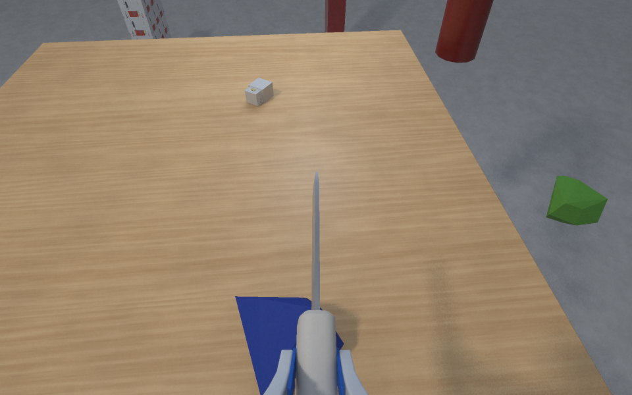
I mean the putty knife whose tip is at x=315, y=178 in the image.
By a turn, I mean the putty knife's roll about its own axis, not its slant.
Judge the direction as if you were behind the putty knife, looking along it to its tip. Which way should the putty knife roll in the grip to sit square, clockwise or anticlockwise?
anticlockwise
